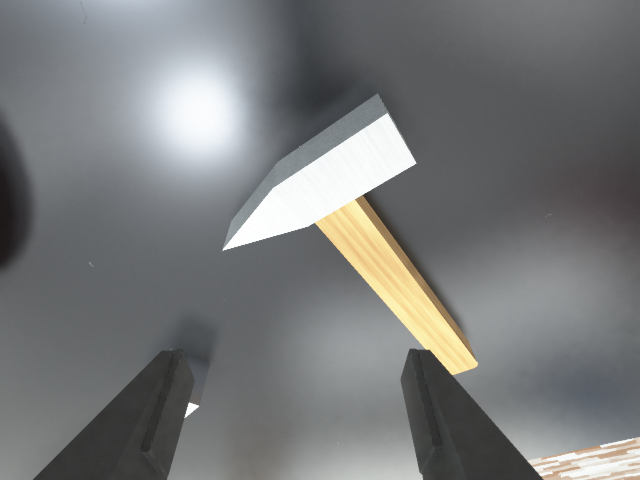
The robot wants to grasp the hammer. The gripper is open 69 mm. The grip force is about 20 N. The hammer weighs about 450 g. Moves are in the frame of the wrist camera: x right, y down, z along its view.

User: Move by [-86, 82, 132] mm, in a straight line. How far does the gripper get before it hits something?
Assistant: All the way

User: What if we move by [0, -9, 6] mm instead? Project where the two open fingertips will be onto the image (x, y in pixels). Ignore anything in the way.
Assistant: [196, 332] and [400, 332]

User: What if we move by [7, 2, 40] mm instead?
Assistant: [239, 336] and [398, 335]

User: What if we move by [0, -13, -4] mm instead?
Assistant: [185, 328] and [407, 328]

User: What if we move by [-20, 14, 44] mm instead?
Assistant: [180, 362] and [335, 362]

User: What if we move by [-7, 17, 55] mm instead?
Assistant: [217, 358] and [361, 358]

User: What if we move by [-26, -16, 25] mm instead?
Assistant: [146, 302] and [323, 302]

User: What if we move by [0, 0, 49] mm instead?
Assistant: [229, 327] and [379, 327]
